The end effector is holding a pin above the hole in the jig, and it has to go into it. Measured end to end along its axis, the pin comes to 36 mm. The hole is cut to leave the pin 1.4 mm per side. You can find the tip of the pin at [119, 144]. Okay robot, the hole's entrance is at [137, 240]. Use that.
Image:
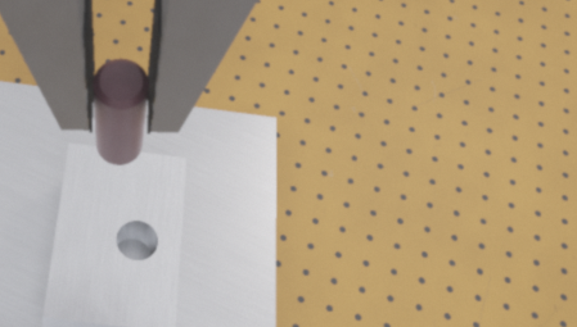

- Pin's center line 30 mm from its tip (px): [120, 93]
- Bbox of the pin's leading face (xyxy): [101, 128, 136, 161]
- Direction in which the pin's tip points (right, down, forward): [-0.01, 0.37, 0.93]
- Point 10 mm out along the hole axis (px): [140, 229]
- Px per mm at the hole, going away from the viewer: 2.9
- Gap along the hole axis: 78.5 mm
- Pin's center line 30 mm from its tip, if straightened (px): [131, 77]
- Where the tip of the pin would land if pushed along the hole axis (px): [98, 255]
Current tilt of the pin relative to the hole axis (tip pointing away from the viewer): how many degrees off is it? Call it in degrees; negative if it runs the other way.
8
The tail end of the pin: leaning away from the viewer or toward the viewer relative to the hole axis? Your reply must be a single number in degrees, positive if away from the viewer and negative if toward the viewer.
-8
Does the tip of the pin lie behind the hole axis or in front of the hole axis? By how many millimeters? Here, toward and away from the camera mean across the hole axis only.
In front, 8.3 mm
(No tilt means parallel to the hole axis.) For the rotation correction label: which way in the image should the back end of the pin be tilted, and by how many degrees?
Right, 3°
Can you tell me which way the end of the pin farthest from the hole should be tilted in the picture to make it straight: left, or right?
Right
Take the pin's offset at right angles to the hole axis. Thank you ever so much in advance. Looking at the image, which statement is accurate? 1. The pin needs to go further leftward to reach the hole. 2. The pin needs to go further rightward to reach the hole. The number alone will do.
2
